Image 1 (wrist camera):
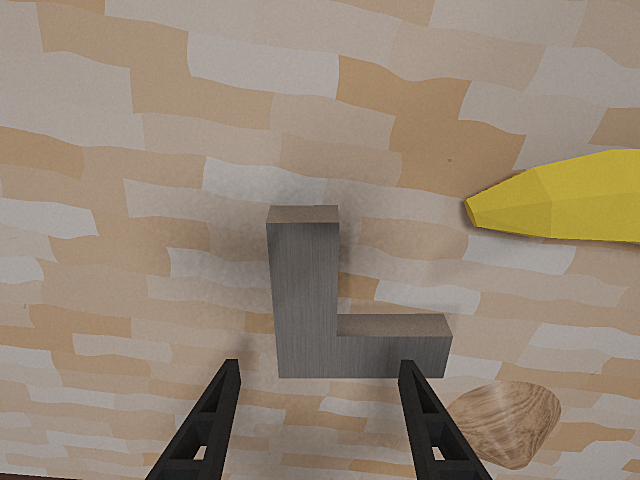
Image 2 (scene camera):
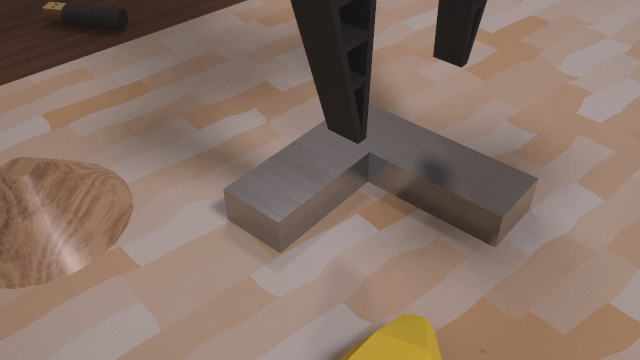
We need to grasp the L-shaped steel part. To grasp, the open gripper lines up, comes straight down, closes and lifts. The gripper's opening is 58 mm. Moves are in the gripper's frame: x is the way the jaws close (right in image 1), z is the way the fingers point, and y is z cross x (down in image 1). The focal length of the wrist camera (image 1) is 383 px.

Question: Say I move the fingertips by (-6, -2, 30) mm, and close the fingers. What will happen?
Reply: It's held firmly, and lifts cleanly.
